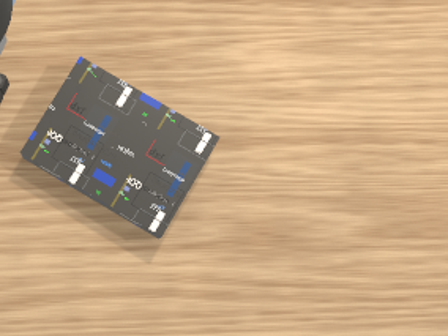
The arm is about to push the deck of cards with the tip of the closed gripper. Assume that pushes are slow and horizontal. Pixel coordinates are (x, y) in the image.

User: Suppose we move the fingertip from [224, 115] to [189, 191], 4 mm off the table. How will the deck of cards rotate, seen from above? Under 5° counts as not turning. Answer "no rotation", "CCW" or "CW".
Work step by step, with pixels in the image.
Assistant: In the image, it goes mostly down.
The center of mass is at [119, 148].
The push's line passes right of the center of mass.
Pushing down, right of the center of mass, turns it clockwise.
Answer: CW
